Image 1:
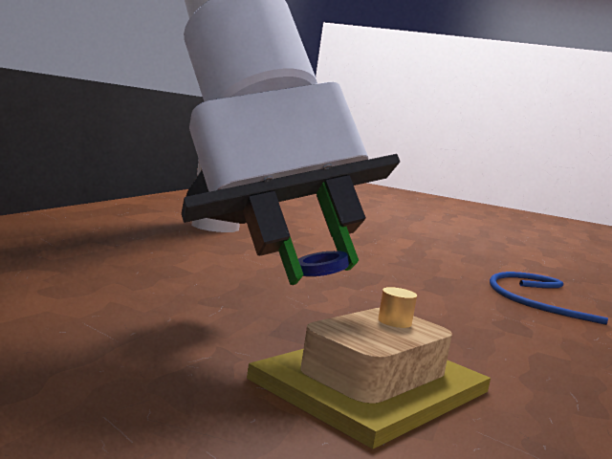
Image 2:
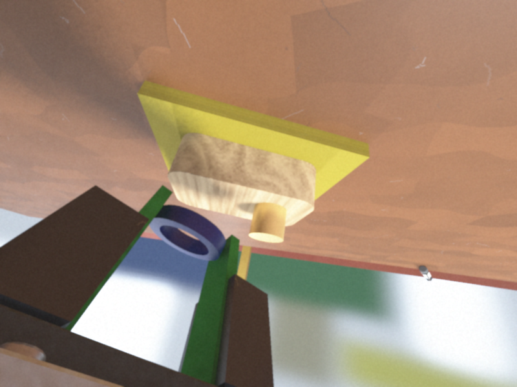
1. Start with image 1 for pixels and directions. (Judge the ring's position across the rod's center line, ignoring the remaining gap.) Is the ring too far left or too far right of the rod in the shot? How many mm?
Left, 42 mm

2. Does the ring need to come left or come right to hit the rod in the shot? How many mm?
Right, 42 mm

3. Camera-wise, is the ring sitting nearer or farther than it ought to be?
nearer

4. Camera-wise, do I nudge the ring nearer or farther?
farther

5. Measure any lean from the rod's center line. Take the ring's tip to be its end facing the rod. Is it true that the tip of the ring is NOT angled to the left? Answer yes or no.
yes

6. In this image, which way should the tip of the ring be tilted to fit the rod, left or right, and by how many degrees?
Left, 17 degrees

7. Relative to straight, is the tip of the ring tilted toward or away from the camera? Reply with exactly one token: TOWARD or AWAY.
AWAY
